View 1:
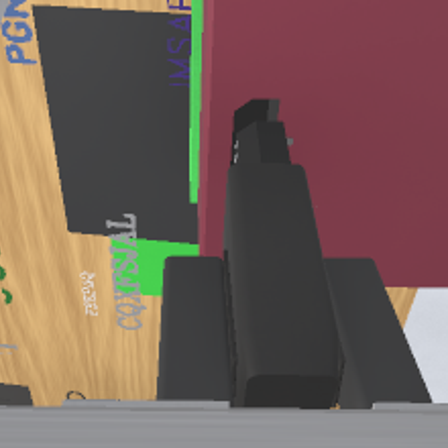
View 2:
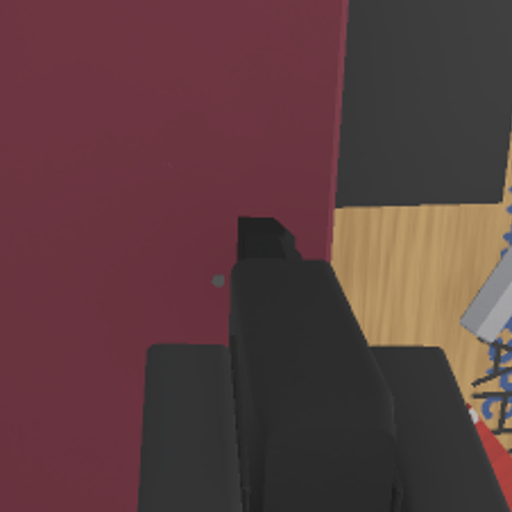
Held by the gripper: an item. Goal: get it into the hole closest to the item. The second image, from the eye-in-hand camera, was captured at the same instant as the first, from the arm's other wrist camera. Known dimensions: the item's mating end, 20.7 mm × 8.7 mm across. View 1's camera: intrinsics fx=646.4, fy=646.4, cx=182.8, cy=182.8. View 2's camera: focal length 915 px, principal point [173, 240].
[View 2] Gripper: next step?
It's lined up and straight, so push it straight in.
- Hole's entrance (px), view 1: [253, 140]
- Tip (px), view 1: [256, 162]
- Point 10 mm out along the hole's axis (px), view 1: [257, 170]
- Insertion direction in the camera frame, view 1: [0.01, -0.65, 0.76]
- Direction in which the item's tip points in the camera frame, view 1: [0.01, -0.65, 0.76]
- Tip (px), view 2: [268, 297]
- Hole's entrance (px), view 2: [264, 280]
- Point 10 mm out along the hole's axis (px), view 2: [270, 304]
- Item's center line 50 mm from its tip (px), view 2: [317, 488]
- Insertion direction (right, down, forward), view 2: [0.01, -0.32, 0.95]
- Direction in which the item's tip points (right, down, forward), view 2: [0.00, -0.32, 0.95]
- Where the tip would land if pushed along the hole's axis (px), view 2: [264, 280]
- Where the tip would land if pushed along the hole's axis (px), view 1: [253, 140]
